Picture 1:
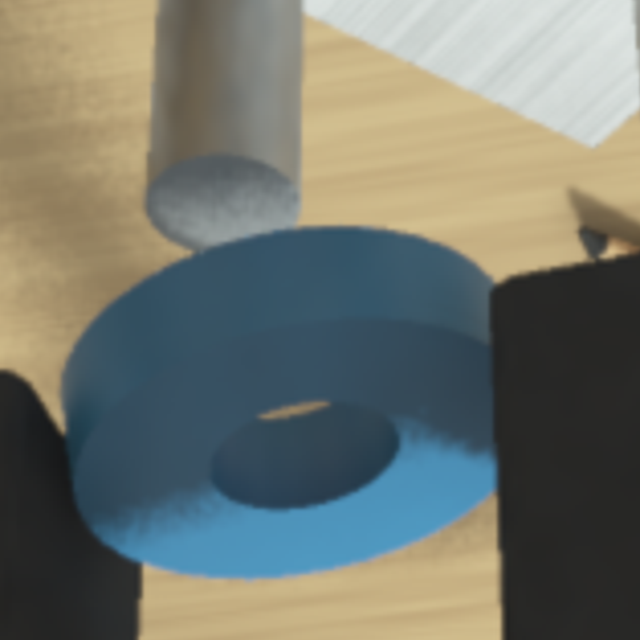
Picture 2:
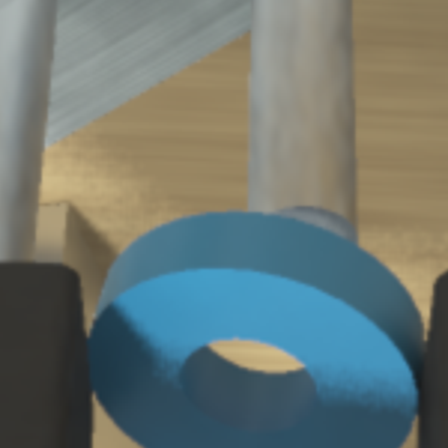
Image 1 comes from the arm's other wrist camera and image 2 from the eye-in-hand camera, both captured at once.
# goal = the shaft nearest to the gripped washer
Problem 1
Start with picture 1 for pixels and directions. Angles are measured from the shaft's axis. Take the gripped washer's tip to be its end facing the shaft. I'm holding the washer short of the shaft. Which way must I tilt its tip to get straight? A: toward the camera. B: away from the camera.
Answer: B
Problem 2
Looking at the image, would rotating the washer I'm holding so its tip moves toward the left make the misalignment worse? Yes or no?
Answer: Yes
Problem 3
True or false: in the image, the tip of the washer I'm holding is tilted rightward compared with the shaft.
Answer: False
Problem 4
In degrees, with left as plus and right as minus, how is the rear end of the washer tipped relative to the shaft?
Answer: -11°
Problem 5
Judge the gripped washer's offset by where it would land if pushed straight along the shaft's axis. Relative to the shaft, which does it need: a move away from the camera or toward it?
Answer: toward
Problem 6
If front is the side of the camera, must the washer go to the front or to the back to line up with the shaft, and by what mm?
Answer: To the front, 1 mm.
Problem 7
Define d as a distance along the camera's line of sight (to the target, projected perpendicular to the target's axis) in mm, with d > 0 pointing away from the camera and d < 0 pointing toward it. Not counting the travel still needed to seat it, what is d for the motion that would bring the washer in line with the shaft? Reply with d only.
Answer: -1
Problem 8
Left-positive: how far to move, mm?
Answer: 4 mm
